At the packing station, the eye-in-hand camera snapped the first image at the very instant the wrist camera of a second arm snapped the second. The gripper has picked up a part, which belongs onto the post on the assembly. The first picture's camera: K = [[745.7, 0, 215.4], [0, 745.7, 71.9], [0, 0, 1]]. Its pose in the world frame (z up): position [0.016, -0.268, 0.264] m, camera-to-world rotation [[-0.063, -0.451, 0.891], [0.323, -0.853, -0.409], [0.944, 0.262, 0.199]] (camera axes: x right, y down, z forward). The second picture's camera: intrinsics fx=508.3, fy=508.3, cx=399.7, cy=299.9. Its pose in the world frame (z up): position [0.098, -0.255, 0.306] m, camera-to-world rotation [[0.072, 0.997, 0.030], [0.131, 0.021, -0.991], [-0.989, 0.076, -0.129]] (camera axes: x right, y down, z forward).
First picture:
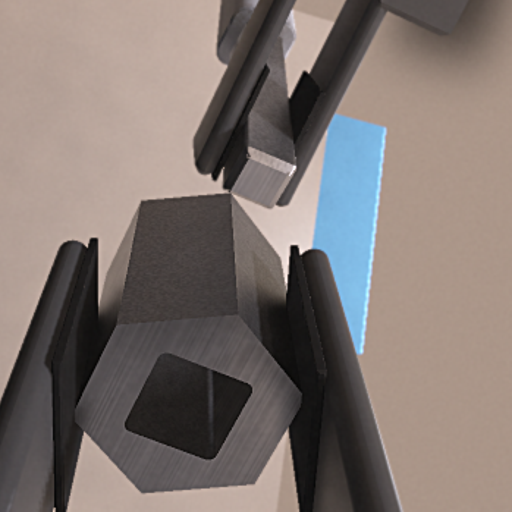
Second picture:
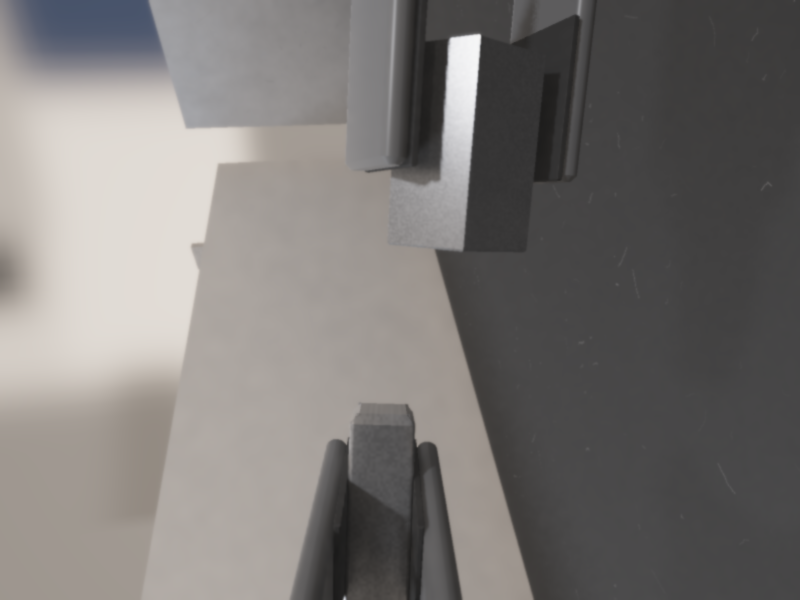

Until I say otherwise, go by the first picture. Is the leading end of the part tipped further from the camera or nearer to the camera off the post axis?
further

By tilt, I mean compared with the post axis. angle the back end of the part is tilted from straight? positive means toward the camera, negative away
+9°

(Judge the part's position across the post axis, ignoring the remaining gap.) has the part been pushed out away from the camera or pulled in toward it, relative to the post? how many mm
pulled in toward the camera, 3.3 mm

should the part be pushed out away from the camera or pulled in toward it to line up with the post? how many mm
pushed out away from the camera, 3.3 mm
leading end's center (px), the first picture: (193, 264)
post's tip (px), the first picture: (259, 182)
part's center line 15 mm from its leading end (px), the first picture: (190, 334)
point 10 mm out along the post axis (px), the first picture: (260, 219)
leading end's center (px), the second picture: (452, 246)
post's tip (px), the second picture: (383, 408)
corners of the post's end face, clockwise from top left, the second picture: (358, 402), (408, 403), (410, 415), (355, 413)
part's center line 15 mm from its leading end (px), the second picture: (459, 144)
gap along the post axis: 0.0251 m
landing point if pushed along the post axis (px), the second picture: (446, 409)
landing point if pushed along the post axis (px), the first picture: (203, 162)

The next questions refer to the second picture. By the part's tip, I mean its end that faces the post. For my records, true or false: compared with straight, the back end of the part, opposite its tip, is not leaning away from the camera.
True
